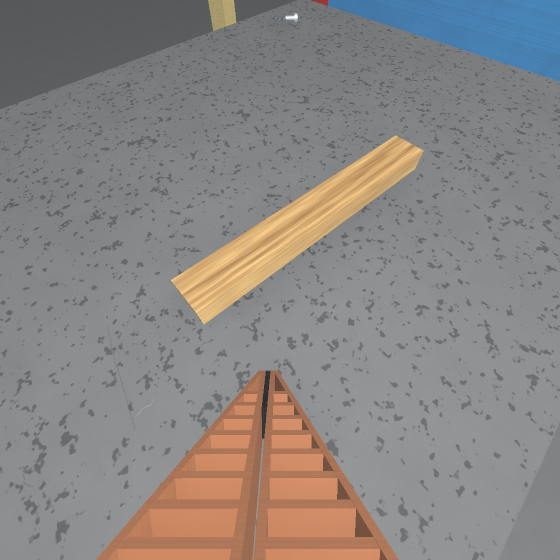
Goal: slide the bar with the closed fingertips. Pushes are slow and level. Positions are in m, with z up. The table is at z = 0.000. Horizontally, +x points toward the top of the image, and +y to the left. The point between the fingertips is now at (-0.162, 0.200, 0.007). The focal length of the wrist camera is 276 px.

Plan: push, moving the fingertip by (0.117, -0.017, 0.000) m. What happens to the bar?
It slides, and turns clockwise by about 10° (seen from above).
